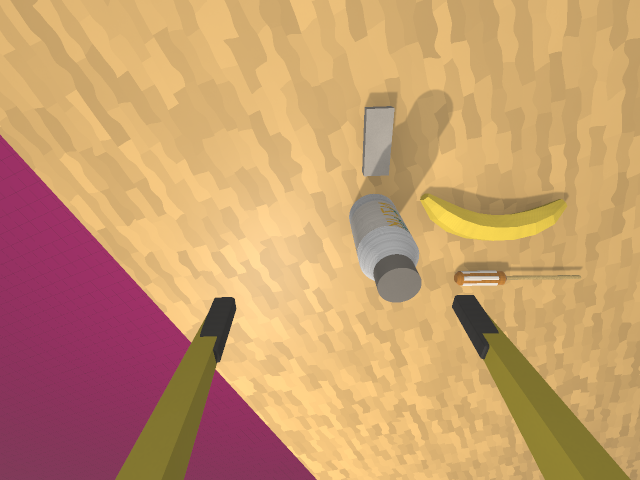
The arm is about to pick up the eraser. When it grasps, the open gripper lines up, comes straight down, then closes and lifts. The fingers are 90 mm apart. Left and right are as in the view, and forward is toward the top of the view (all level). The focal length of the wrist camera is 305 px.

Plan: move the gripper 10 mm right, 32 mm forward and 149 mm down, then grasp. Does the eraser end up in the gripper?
Yes

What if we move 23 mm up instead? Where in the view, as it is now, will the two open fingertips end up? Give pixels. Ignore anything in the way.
(221, 349) and (478, 345)

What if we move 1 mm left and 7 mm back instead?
(235, 315) and (446, 313)

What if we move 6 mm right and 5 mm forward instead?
(248, 293) and (469, 291)

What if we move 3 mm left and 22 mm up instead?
(213, 347) and (470, 344)
